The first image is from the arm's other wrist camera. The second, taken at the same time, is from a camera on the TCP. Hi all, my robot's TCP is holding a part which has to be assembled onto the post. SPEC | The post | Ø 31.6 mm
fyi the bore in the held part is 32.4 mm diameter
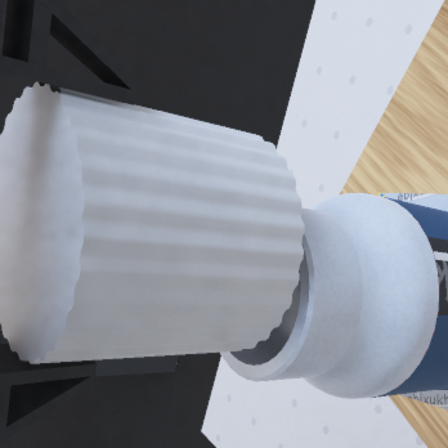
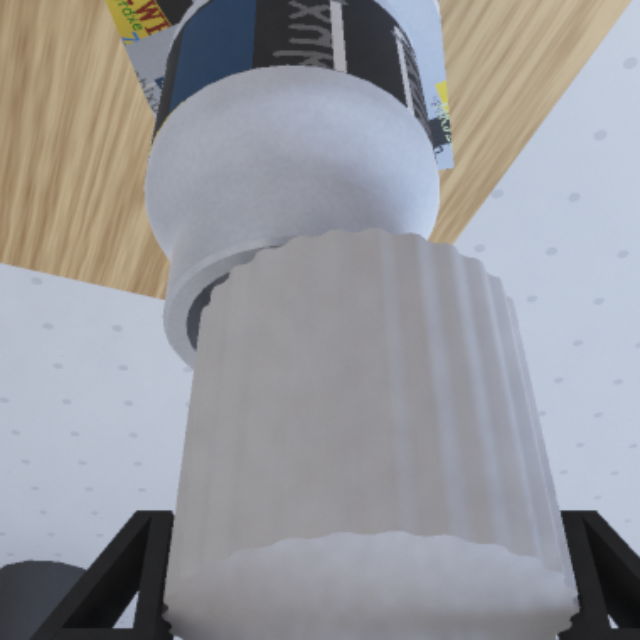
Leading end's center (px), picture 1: [235, 243]
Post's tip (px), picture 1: [253, 291]
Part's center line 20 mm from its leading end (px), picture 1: [116, 232]
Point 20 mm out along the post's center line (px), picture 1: [140, 285]
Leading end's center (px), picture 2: [357, 339]
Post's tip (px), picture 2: [293, 330]
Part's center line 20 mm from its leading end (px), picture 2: [364, 501]
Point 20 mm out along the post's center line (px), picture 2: [293, 482]
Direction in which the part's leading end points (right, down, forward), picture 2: [0.00, -0.71, 0.70]
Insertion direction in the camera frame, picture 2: [-0.02, -0.71, 0.70]
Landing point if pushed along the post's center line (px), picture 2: [355, 315]
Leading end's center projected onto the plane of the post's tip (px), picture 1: [253, 245]

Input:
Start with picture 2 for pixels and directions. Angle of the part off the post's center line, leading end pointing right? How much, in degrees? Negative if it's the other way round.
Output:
1.4

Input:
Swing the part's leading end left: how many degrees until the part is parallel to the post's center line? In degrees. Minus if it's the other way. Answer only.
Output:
1.4

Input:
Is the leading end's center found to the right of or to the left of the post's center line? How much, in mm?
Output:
7.6 mm right

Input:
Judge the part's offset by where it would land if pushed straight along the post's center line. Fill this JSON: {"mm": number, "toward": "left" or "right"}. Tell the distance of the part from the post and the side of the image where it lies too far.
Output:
{"mm": 7.6, "toward": "right"}

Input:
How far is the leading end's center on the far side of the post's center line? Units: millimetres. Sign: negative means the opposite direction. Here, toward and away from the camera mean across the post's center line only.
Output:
-2.5

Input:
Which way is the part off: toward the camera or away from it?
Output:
Toward the camera, 2.5 mm.
